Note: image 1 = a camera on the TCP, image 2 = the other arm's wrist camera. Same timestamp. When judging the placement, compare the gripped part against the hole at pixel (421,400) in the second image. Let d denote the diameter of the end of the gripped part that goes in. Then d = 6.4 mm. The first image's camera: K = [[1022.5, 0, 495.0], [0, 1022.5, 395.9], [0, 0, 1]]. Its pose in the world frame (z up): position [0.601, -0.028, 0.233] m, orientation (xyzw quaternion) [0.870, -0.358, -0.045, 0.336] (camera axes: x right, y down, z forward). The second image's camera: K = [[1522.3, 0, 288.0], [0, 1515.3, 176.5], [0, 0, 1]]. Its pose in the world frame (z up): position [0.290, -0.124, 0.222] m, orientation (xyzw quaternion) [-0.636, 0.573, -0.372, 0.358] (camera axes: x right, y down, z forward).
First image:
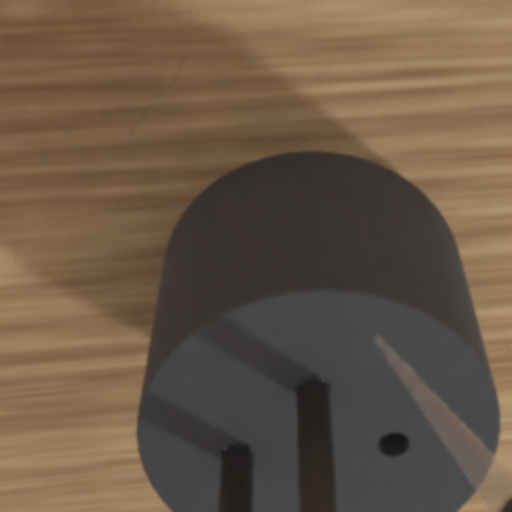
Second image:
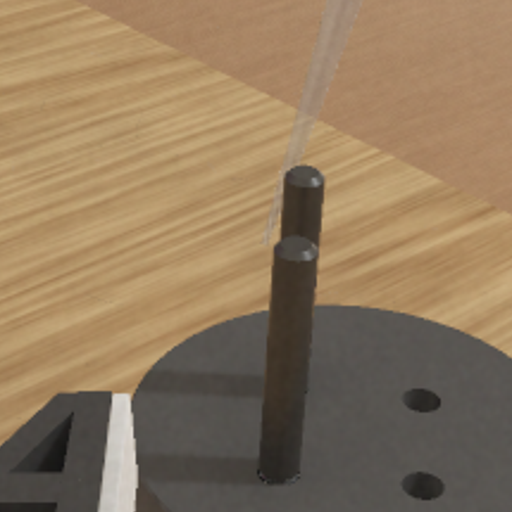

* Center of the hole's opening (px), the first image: (393, 444)
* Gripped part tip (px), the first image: (376, 338)
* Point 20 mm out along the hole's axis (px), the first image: (402, 509)
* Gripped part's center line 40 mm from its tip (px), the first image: (482, 468)
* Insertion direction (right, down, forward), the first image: [-0.16, -0.62, 0.77]
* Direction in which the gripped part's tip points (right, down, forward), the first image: [-0.49, -0.55, 0.68]
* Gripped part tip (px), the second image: (264, 244)
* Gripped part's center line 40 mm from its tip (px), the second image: (331, 40)
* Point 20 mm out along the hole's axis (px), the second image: (433, 304)
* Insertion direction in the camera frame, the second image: [-0.06, 0.88, 0.47]
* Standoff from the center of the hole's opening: 14.5 mm
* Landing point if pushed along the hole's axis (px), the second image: (259, 310)
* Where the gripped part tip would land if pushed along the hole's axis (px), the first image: (371, 295)
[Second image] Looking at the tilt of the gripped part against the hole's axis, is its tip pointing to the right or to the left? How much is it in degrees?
Left, 13°
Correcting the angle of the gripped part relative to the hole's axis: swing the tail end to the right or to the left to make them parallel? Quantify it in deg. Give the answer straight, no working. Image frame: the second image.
Left, 13°
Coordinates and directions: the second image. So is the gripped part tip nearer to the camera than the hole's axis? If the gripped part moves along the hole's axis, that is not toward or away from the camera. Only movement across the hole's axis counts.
No
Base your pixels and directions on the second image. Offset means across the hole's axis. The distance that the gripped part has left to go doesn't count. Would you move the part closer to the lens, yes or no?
Yes
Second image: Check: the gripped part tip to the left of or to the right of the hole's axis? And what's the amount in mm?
Left, 30.7 mm
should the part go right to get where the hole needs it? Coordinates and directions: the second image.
yes
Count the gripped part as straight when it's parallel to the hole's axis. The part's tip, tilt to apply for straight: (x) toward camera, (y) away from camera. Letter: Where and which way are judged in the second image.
y
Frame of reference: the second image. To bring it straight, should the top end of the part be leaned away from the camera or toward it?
Lean it 15 degrees toward the camera.
